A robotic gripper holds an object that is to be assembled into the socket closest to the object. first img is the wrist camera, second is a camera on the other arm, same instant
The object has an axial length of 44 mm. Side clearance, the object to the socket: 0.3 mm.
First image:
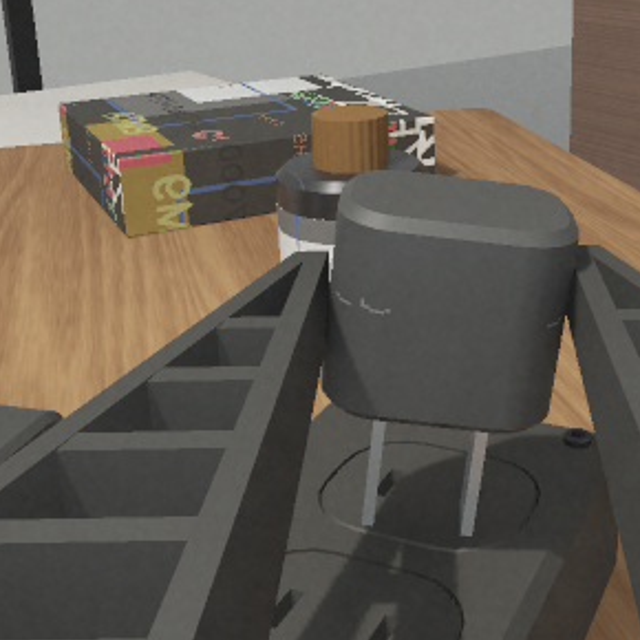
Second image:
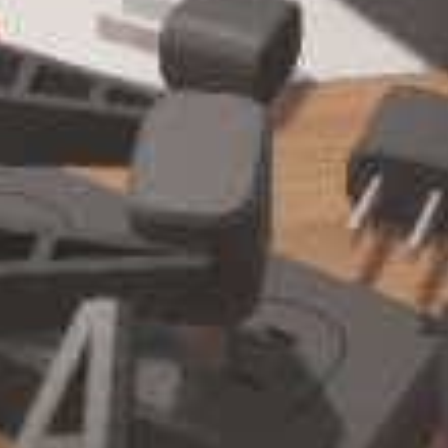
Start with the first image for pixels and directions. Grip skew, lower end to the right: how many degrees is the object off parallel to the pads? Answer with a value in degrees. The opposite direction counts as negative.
-8
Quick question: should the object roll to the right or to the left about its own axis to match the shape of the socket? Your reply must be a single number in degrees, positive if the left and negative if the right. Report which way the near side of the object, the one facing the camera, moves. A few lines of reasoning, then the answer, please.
Across its lower end, its midline runs from (362, 512) to (471, 523)
Matched to the socket, that would run from (368, 500) to (467, 536)
So it's rolled about 23° to the right
=> +23
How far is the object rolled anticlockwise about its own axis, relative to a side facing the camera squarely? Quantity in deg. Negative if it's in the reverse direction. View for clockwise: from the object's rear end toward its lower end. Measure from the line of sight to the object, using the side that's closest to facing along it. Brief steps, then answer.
Across its lower end, its midline runs from (362, 512) to (471, 523)
Square to the camera, that would run from (363, 510) to (471, 525)
So it's rolled about 3° anticlockwise
=> +3
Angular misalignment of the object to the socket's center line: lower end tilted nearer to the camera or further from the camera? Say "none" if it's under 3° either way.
none
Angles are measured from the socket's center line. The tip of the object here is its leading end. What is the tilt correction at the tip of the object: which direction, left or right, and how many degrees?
Right, 8°
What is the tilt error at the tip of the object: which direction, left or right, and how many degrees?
Left, 8°
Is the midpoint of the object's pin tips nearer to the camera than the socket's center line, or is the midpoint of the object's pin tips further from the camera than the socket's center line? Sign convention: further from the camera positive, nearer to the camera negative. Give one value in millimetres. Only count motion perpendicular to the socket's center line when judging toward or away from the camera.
-9.3
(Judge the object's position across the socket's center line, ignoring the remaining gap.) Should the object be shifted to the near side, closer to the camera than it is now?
No
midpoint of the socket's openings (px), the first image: (429, 491)
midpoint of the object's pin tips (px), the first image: (417, 518)
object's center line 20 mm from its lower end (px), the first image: (435, 382)
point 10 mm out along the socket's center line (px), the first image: (428, 427)
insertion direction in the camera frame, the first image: [0.02, 0.96, 0.29]
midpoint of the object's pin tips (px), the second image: (210, 336)
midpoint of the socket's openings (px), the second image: (263, 357)
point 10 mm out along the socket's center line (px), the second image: (265, 314)
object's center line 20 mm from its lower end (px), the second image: (206, 259)
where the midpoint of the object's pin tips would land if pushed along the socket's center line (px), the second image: (210, 345)
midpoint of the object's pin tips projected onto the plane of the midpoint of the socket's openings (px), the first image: (417, 531)
